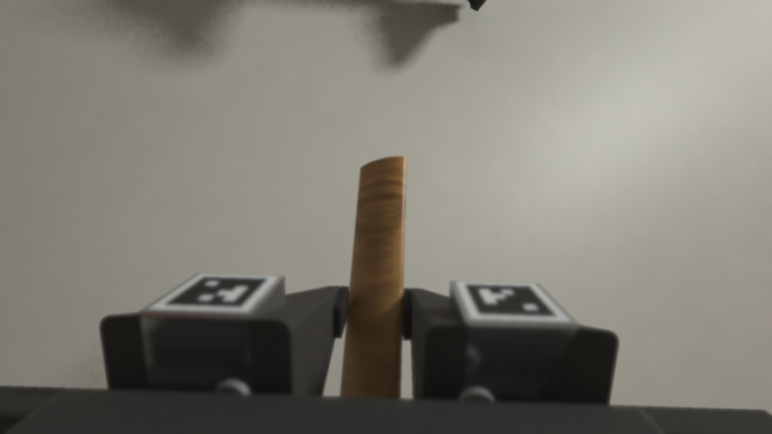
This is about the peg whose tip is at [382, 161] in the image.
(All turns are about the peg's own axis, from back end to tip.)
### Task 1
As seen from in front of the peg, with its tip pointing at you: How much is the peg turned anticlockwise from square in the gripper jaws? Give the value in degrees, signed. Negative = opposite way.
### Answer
-27
